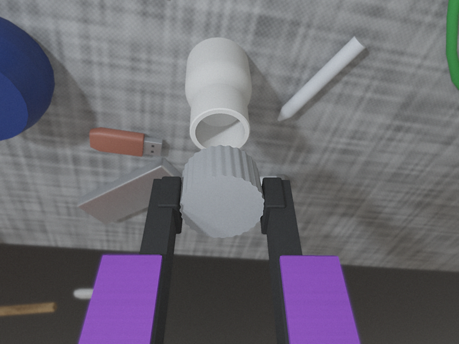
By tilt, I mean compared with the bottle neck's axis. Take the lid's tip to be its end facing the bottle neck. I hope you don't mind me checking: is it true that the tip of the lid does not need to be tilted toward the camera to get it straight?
No
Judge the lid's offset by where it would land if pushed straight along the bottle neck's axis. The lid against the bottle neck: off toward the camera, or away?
away
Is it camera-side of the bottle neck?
No.
